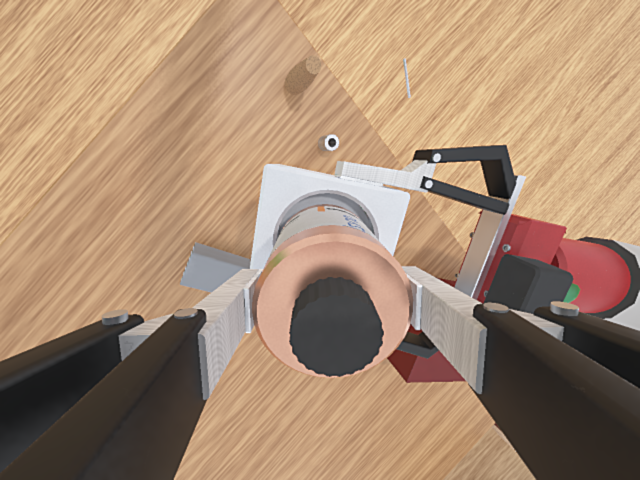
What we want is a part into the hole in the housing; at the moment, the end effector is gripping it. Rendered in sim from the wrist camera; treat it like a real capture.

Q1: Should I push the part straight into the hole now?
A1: Not yet. Shift the part 2 mm right and 3 mm towards the camera. Then push it straight in.
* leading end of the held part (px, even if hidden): (324, 250)
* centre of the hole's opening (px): (326, 243)
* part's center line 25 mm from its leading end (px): (326, 265)
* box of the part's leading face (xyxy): [281, 207, 366, 289]
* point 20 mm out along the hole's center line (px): (329, 255)
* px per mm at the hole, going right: 1.8
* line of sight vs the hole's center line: 17°
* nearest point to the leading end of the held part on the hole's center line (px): (326, 244)
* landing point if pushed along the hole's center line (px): (324, 249)
